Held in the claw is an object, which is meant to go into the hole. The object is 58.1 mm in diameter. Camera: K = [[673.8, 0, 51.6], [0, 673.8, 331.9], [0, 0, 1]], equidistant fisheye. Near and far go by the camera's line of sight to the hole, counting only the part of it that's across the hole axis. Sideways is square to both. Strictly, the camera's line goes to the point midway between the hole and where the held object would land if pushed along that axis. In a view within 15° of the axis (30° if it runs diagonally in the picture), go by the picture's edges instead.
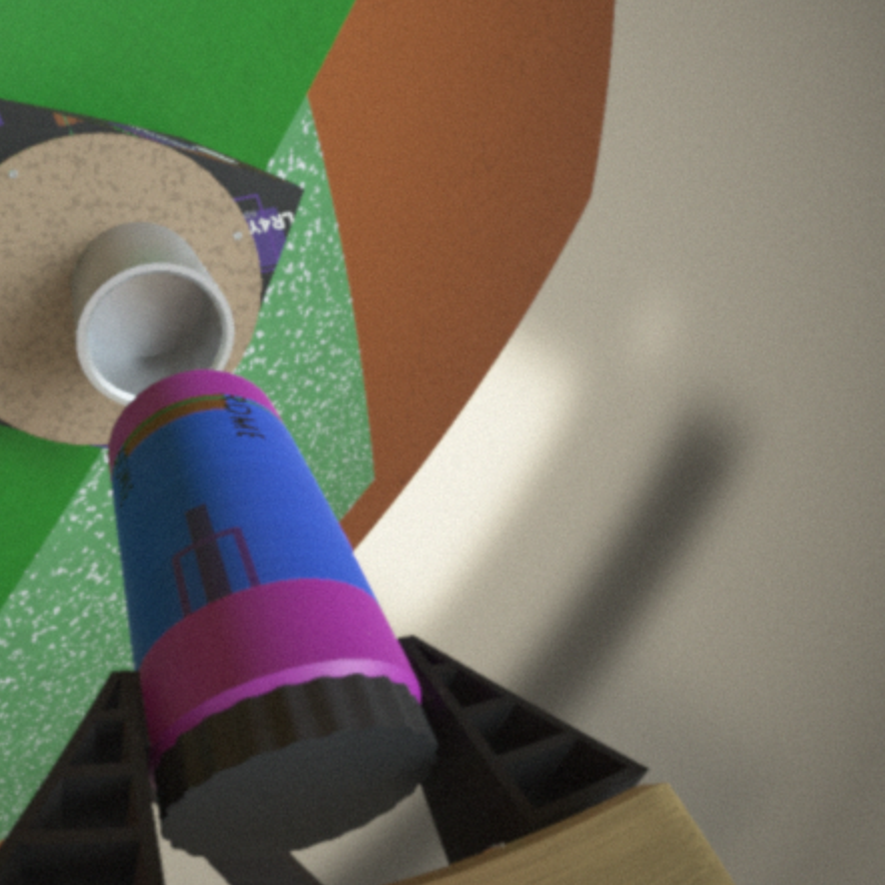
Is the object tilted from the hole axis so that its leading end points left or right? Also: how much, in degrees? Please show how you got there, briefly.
Leading end at [194, 445]
50 mm back along its center line: [226, 545]
If it were straight, that would be at [227, 545]
The difference has a component of 0.9 px left
At about 3.7 px/mm, that's 0.9 / 3.7 = 0.2 mm
Its rear end leans asin(0.2 / 50) = 0° that way
Final answer: 0°
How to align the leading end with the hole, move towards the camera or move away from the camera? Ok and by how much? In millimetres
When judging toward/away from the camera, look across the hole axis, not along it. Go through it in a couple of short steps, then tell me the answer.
Leading end at [194, 445], hole at [156, 339]
Gap along the axis ≈ 86.0 mm
Pushed straight in, it lands at [156, 338]
Its miss has a component of 1.6 px towards the camera
Scale that way ≈ 2.03 px/mm
Offset = 1.6 / 2.03 = 0.8 mm
Final answer: Away, 0.8 mm
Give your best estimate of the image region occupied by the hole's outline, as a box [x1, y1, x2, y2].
[88, 275, 223, 399]
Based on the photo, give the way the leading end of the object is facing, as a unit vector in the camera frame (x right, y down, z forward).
[0.00, -0.40, 0.92]
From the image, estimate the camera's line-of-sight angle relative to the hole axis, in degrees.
26°
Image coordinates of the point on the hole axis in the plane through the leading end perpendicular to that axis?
[194, 447]
